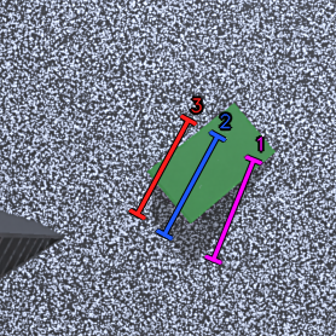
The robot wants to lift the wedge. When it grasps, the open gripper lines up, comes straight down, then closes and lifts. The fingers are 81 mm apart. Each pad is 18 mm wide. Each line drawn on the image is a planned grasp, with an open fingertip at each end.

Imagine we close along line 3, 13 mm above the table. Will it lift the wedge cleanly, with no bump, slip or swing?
No.
